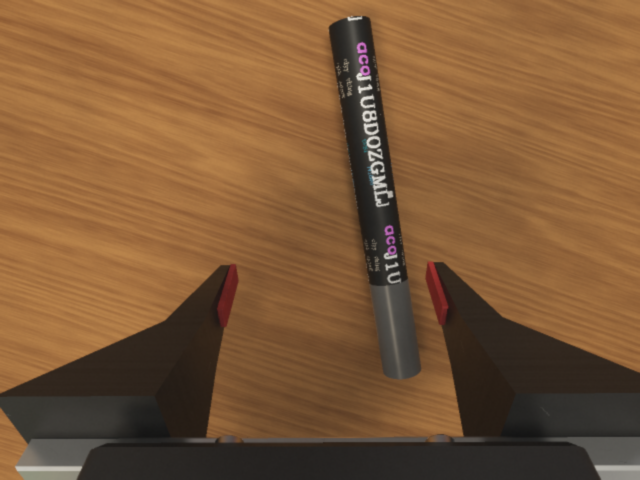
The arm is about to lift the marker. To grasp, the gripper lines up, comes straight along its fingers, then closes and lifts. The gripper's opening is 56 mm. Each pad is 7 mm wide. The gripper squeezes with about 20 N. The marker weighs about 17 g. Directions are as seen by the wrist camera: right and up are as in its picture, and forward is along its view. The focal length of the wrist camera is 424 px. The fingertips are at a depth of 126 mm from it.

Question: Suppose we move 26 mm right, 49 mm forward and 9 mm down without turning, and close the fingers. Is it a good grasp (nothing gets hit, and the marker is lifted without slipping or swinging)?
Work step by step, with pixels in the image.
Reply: Open fingertips: (322, 284) and (458, 282)
Their height above the table: 8 mm
Way in: clear.
The fingers overlap it by 10 mm from their tips.
Width at the pads: 16 mm
Once gripped, the pads press on it about 5° from head-on.
Weight: about 17 g
Center of mass: (377, 209)
The pads can hold that.
Answer: Yes

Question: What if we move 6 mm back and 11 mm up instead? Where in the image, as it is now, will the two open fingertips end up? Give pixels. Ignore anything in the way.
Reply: (233, 233) and (431, 230)

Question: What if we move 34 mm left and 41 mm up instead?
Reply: (125, 134) and (312, 130)

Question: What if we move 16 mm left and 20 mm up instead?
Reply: (185, 204) and (373, 201)

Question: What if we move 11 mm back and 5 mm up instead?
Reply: (230, 256) and (435, 253)

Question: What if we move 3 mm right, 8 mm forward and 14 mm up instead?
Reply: (250, 225) and (427, 222)
